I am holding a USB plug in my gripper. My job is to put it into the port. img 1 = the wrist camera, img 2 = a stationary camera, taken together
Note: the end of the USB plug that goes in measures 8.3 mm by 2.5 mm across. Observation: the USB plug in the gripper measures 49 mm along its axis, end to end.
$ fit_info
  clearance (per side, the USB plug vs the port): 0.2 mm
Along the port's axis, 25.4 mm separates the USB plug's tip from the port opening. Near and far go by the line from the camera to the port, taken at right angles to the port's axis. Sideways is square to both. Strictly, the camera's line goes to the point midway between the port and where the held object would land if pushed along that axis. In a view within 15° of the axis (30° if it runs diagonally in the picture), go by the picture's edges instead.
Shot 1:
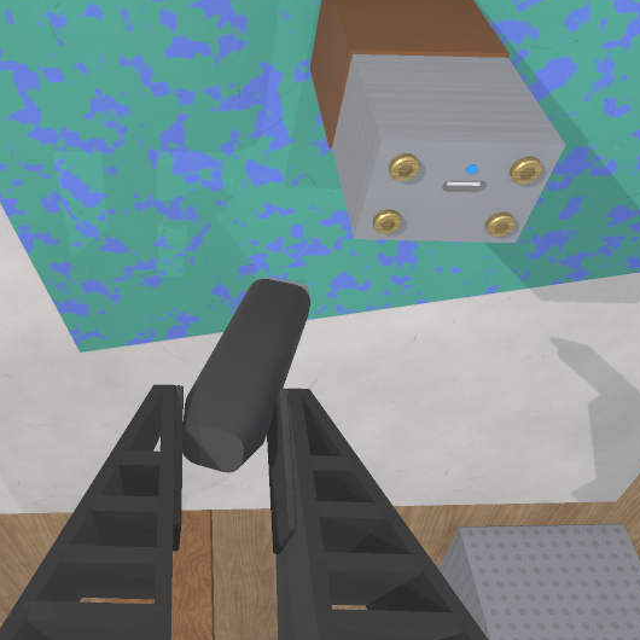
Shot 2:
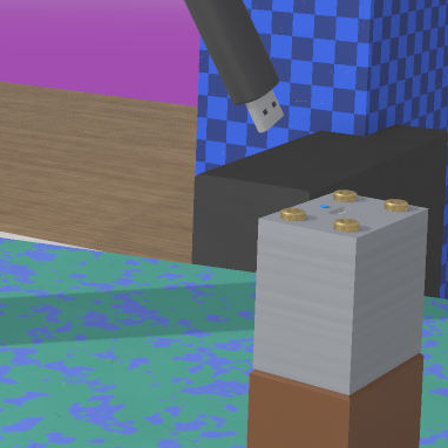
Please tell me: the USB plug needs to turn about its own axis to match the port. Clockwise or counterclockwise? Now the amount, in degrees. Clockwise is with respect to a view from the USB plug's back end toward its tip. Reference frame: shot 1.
0°
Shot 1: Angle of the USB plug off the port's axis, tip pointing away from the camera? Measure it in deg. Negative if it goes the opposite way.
26
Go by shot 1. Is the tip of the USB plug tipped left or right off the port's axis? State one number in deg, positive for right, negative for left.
8
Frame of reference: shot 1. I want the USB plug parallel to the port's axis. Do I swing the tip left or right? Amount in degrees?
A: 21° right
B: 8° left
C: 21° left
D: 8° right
B
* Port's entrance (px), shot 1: (464, 186)
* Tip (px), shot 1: (285, 286)
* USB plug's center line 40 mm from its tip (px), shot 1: (230, 407)
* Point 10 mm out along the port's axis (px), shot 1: (479, 218)
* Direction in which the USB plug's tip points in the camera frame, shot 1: [0.32, -0.41, 0.85]
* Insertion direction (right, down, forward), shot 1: [0.02, -0.73, 0.68]
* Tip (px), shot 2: (271, 124)
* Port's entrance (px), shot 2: (340, 210)
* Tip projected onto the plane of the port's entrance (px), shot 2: (266, 247)
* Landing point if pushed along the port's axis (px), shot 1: (274, 197)
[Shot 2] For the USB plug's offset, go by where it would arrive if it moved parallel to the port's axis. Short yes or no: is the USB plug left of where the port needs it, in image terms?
Yes
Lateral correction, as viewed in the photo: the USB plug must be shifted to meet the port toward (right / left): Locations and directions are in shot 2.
Right
